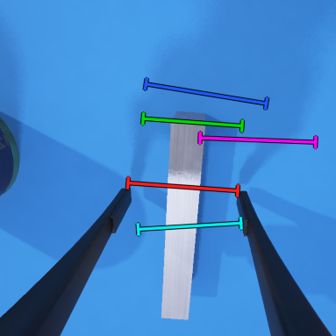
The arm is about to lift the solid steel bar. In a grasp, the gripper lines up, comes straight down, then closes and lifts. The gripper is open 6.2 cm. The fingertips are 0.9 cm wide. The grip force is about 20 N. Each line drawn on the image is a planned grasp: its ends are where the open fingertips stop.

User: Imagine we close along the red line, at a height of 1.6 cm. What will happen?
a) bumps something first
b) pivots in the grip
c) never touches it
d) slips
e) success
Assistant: e
